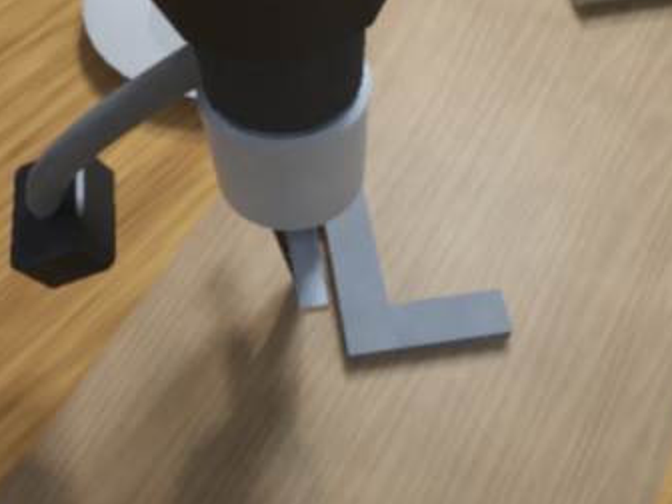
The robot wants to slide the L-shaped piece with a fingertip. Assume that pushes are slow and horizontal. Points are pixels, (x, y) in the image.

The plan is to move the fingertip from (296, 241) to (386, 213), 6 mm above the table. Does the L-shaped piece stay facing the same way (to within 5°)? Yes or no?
No
